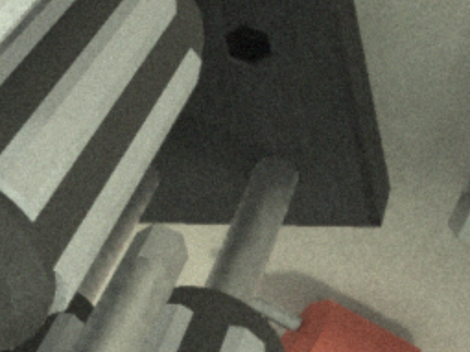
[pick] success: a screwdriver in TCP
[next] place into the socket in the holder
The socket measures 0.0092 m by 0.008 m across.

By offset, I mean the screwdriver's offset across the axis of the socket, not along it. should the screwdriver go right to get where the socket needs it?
no
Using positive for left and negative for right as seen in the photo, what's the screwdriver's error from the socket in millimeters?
-3 mm
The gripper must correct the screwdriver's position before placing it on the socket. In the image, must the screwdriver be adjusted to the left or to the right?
To the left
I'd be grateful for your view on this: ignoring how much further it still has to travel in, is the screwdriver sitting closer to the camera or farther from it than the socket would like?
farther
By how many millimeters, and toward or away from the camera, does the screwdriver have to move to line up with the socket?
4 mm toward the camera.
